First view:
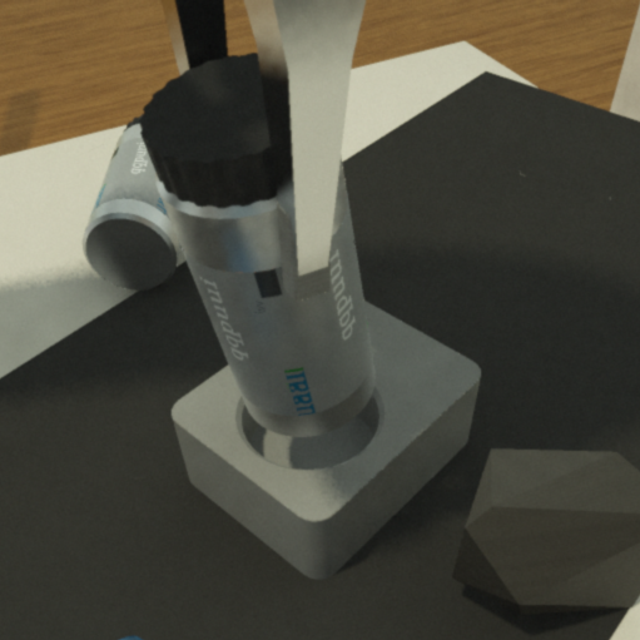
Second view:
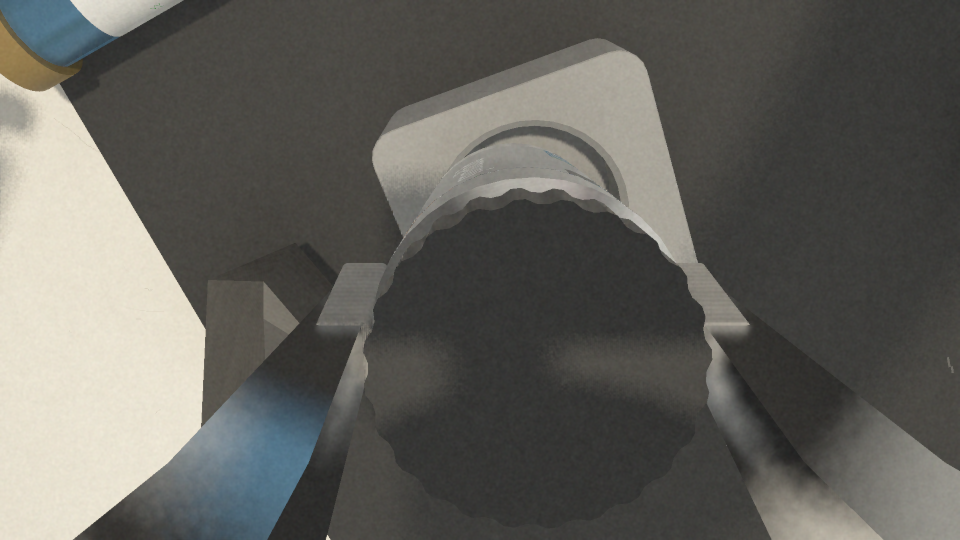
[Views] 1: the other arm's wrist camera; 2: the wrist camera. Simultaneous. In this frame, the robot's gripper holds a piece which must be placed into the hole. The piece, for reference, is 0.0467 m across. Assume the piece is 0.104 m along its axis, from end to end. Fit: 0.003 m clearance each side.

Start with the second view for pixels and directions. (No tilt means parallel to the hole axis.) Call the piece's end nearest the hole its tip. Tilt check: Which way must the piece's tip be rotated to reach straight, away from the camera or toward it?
The tip must be rotated 9° toward the camera.

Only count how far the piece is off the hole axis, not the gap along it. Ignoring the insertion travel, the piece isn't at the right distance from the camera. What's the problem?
It's too close to the camera.

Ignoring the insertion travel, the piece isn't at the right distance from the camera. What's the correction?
Move it farther from the camera.

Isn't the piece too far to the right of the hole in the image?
No

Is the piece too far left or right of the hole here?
left

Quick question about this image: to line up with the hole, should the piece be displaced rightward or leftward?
It should be displaced rightward.
